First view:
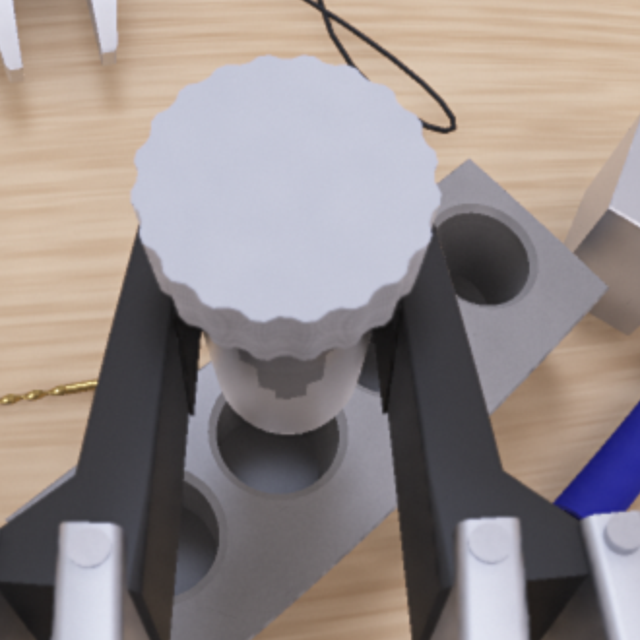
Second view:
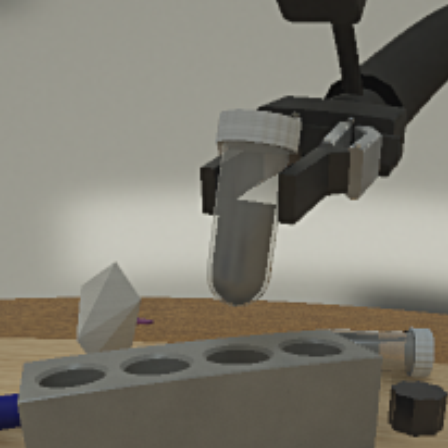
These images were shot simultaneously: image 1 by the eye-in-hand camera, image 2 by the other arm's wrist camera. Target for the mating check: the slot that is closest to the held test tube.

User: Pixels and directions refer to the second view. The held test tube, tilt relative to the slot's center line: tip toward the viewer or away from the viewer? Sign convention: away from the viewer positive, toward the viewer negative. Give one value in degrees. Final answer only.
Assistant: -2
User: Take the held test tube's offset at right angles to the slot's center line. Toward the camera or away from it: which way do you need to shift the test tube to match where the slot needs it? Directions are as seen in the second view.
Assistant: Away
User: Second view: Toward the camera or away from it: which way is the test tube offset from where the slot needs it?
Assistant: Toward
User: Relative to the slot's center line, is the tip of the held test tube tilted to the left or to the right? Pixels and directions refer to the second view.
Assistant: Left
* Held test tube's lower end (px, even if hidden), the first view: x=288, y=381
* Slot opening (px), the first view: x=278, y=431
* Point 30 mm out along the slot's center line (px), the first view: x=292, y=390
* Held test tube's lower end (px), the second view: x=234, y=305
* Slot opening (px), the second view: x=237, y=354
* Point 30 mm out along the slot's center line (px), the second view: x=237, y=291
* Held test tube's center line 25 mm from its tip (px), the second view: x=241, y=251
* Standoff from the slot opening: 24.3 mm
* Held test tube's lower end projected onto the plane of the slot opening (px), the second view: x=234, y=356
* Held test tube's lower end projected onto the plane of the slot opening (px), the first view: x=277, y=415
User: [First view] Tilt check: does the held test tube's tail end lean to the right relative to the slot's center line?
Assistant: No
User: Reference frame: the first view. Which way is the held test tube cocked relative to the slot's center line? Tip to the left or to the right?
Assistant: Right
